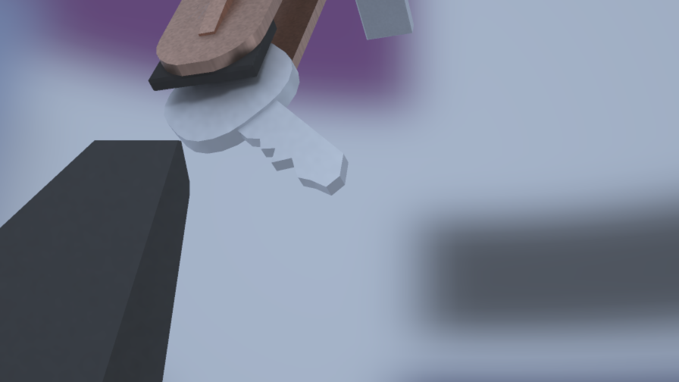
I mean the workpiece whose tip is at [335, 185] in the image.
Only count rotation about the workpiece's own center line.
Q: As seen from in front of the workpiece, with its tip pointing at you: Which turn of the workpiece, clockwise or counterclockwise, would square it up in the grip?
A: Clockwise

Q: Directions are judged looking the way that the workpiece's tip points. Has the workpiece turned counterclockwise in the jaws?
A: No

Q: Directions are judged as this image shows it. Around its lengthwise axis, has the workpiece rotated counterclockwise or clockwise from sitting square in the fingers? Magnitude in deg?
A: 7° counterclockwise

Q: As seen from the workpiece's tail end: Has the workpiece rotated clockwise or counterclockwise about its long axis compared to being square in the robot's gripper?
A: Clockwise
